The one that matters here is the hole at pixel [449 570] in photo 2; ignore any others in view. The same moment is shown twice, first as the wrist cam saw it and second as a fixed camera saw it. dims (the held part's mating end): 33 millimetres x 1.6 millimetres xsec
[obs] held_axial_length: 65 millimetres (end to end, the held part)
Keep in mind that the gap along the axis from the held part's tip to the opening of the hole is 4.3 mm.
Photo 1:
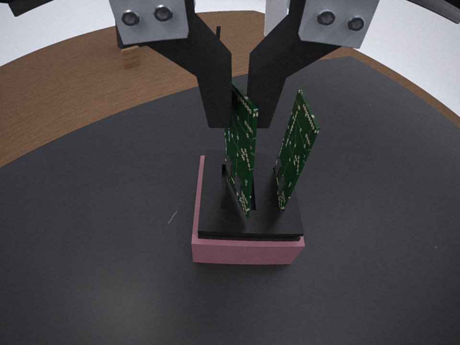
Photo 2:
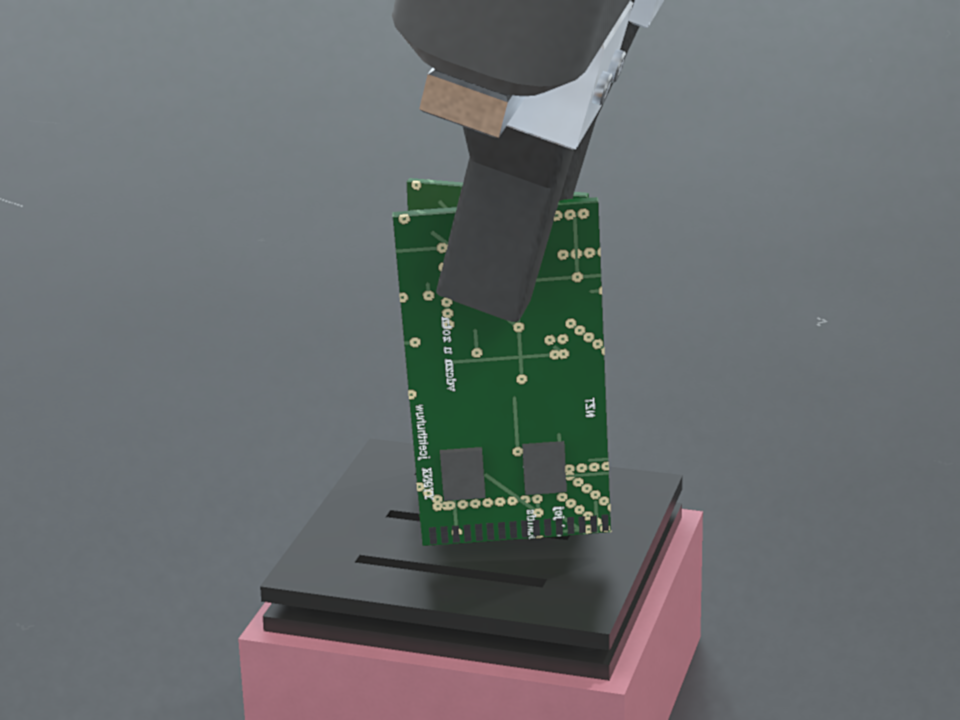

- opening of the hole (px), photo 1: (223, 184)
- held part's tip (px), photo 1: (236, 194)
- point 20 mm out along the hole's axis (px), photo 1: (226, 161)
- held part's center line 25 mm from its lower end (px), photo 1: (237, 162)
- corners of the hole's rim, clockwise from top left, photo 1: (222, 164), (226, 164), (226, 209), (220, 208)
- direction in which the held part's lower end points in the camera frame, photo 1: [0.01, 0.68, 0.73]
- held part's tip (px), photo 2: (516, 537)
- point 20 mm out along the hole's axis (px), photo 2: (446, 469)
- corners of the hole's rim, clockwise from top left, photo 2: (359, 554), (547, 579), (542, 587), (354, 562)
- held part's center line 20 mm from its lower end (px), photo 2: (510, 441)
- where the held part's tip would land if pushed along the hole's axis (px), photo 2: (517, 558)
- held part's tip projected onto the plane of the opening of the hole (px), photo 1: (235, 199)
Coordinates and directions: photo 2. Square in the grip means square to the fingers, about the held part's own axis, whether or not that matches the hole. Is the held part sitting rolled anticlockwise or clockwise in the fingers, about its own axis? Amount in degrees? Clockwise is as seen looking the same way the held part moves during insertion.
19° anticlockwise
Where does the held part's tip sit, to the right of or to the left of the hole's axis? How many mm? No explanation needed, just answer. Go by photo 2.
12 mm right
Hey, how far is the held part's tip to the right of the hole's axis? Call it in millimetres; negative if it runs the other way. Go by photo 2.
12
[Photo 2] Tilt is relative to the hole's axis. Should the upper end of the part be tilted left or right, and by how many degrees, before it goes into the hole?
Right, 2 degrees
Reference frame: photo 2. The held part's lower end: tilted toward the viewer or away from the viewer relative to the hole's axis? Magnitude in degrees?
6° away
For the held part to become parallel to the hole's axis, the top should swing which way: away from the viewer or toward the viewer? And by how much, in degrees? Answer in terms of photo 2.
6° away
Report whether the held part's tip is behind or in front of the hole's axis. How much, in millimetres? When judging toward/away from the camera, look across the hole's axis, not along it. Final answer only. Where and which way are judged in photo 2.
4 mm behind
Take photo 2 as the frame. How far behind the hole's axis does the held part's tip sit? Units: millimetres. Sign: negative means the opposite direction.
4
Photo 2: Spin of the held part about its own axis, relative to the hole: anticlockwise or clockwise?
anticlockwise
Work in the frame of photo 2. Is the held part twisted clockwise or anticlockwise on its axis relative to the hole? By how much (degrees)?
19° anticlockwise
